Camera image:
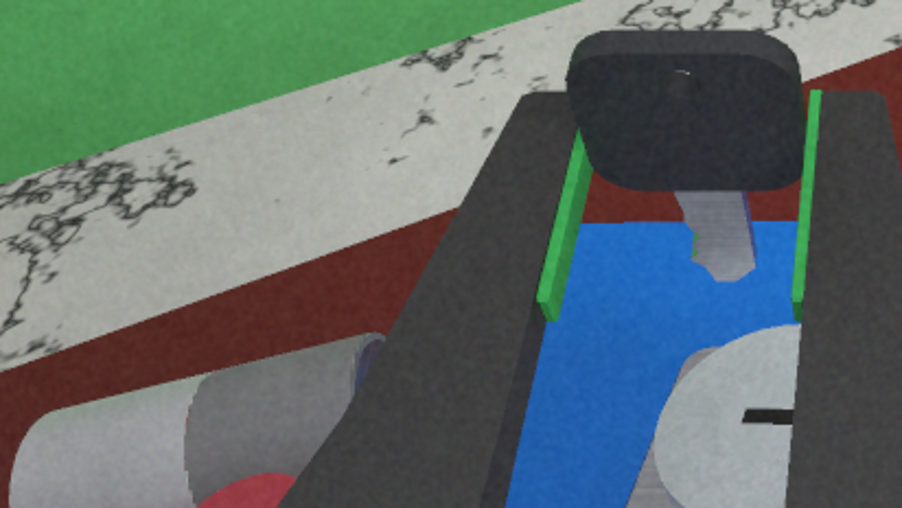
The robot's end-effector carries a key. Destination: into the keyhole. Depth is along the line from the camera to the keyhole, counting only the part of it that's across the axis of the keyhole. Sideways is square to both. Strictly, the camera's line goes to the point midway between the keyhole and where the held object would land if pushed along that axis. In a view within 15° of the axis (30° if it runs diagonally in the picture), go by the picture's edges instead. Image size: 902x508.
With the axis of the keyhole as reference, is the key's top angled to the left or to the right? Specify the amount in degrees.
Right, 3 deg
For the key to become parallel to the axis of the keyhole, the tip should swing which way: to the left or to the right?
Right
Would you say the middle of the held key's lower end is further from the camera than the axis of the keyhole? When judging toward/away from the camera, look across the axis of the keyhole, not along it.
Yes
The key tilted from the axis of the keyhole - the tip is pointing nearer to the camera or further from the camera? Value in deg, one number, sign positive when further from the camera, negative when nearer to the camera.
16
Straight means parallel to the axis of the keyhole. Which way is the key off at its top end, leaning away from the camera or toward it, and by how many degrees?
Toward the camera, 16°
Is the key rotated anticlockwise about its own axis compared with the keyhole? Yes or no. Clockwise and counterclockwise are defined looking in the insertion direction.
Yes
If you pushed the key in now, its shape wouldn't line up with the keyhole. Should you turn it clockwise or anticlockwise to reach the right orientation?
Turn it clockwise.
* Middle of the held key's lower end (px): (727, 273)
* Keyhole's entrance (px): (772, 416)
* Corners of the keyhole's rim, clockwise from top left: (745, 408), (804, 409), (800, 425), (740, 423)
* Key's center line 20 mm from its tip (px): (704, 170)
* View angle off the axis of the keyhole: 42 deg
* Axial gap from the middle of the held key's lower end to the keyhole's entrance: 23.5 mm
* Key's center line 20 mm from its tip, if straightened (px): (682, 138)
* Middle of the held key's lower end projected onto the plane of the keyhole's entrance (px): (772, 411)
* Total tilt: 16 deg
